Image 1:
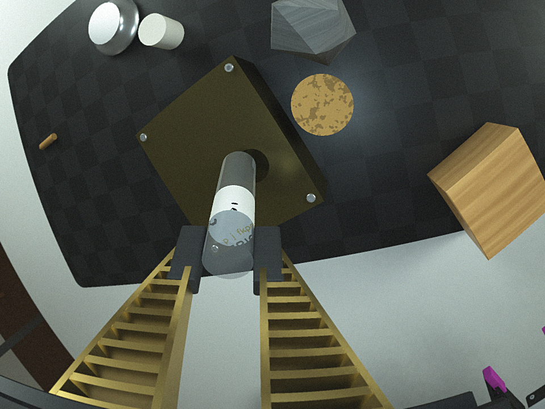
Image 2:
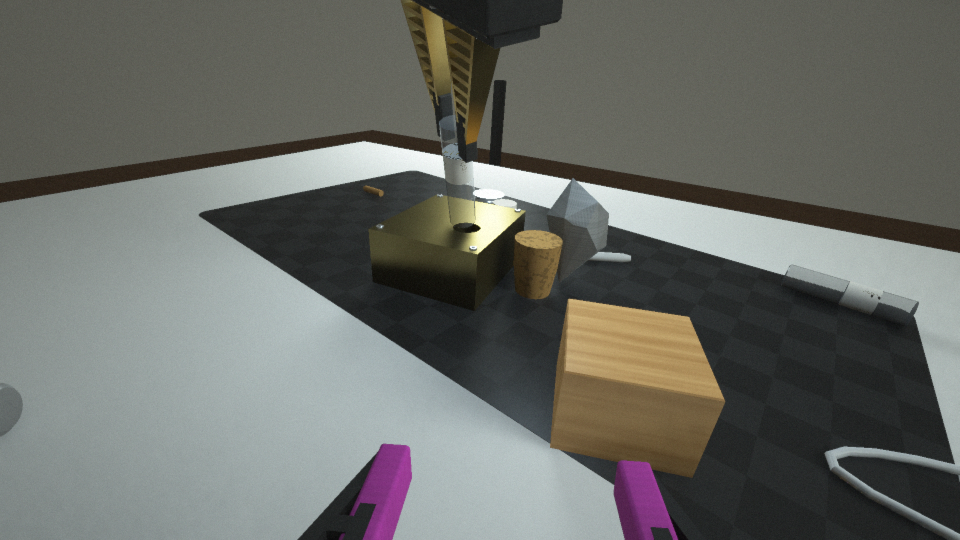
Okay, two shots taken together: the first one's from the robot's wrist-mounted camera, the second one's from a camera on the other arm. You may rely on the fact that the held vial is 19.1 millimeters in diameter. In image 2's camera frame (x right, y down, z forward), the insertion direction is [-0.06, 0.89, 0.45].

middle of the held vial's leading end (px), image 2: (463, 220)
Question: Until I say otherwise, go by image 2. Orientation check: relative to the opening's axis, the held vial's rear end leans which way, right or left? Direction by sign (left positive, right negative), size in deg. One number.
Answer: 5
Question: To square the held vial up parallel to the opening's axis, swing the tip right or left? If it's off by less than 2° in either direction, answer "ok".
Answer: left
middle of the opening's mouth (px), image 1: (252, 166)
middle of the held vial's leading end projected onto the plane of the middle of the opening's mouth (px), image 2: (462, 224)
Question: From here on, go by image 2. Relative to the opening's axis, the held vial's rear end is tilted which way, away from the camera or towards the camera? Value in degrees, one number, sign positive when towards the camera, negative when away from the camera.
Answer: 20
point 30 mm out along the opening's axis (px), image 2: (468, 187)
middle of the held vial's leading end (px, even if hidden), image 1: (239, 165)
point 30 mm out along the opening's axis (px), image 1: (234, 178)
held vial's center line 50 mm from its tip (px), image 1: (232, 217)
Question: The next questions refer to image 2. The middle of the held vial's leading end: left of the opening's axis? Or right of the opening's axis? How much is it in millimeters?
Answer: left, 3.1 mm
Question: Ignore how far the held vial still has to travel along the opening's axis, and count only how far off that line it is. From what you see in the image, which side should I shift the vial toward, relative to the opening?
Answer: The right
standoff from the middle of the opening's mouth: 3.2 mm
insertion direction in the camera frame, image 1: [0.22, -0.32, 0.92]
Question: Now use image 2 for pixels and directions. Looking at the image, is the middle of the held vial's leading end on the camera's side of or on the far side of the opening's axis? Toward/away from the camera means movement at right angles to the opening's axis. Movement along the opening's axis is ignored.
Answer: far side
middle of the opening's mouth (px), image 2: (467, 227)
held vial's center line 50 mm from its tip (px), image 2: (458, 161)
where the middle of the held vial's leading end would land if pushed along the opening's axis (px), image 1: (240, 164)
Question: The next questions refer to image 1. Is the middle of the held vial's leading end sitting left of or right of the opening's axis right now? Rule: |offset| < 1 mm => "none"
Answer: left
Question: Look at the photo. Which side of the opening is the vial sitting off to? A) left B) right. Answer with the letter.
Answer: A
